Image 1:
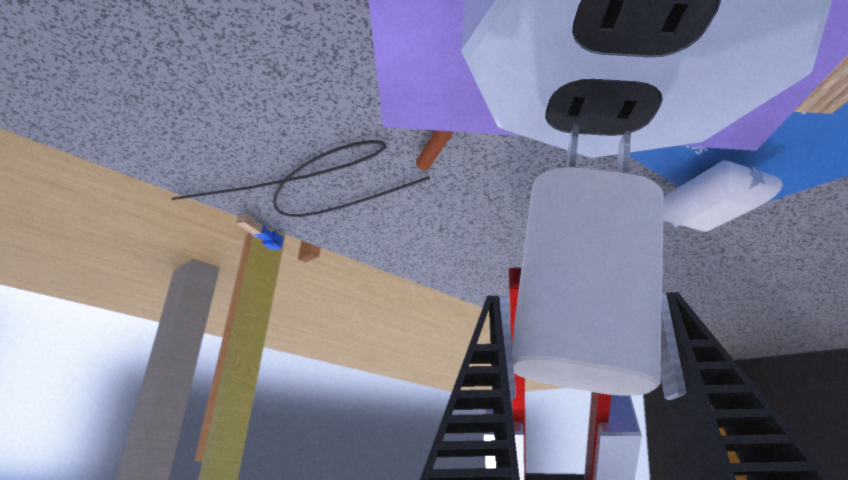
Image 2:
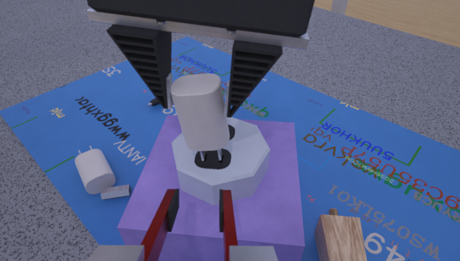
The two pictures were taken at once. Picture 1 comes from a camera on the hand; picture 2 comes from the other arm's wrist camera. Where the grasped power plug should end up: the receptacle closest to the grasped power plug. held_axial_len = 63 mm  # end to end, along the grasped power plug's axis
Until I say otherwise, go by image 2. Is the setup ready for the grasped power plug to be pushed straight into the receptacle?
No. Tilt the grasped power plug's back end 6.2° right, pivoting on its leading end. Turn it 3.3° clockwise, as seen from its back end. Move the grasped power plug 0.6 mm right and 4.0 mm away from the camera. Then guide it straight in.

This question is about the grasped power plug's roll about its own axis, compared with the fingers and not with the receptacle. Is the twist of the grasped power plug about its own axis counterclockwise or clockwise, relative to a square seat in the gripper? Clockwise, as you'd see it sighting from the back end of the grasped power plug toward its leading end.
Counterclockwise

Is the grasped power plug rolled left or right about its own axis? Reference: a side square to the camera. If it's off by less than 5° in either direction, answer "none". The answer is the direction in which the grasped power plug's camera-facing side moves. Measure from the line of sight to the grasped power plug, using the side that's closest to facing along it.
Left

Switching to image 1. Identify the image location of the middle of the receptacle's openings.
(601, 109)

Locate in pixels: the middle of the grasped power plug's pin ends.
(599, 133)

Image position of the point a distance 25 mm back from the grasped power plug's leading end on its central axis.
(592, 219)

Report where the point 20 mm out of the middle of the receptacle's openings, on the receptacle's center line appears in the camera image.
(606, 177)

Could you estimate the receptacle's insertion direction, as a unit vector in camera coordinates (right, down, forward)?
[0.08, -0.91, 0.41]

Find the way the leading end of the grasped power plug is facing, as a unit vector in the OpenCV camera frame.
[0.19, -0.90, 0.40]

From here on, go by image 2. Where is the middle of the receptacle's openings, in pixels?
(212, 158)

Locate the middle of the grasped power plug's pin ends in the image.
(212, 157)

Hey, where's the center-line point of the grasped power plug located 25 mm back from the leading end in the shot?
(206, 131)

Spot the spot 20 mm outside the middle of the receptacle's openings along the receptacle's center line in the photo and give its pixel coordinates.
(211, 138)

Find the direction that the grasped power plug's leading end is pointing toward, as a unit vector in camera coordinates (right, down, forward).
[0.12, 0.76, 0.64]

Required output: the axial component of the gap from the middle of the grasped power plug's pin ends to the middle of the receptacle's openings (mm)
4.7

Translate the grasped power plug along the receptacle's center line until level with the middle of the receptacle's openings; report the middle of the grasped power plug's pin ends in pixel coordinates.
(212, 162)

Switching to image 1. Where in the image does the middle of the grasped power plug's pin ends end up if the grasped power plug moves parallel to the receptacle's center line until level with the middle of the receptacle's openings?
(598, 119)
